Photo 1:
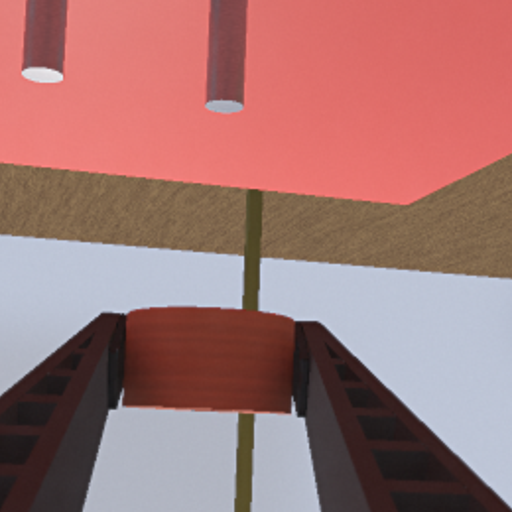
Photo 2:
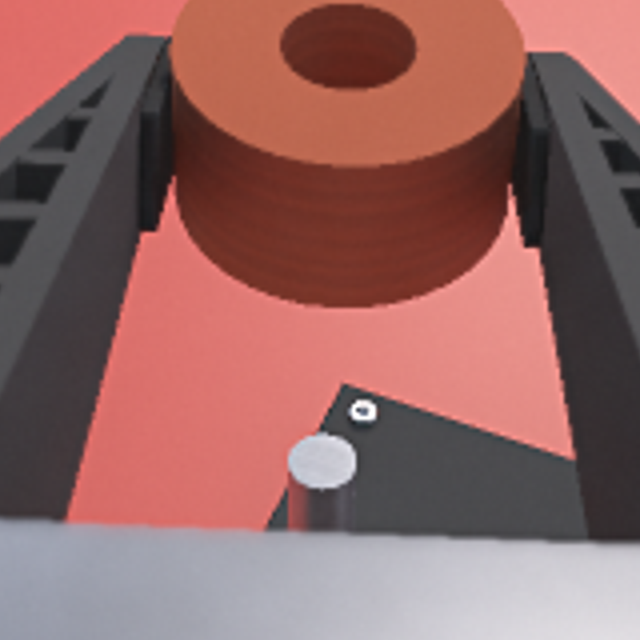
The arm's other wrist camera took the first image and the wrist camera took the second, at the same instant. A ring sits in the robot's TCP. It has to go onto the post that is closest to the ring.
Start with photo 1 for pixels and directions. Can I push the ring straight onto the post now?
Yes. It's lined up and straight, so push it straight on.
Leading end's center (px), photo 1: [210, 317]
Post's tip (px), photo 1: [224, 106]
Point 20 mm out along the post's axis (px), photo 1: [219, 213]
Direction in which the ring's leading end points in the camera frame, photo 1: [0.04, -0.99, 0.09]
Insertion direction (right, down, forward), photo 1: [0.04, -0.99, 0.10]
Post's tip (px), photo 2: [322, 461]
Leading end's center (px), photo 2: [342, 188]
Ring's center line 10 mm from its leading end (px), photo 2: [345, 104]
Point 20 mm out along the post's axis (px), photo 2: [327, 330]
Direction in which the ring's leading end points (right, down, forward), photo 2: [-0.04, 0.76, 0.64]
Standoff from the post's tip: 0.0390 m
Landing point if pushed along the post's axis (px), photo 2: [330, 462]
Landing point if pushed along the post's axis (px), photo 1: [219, 106]
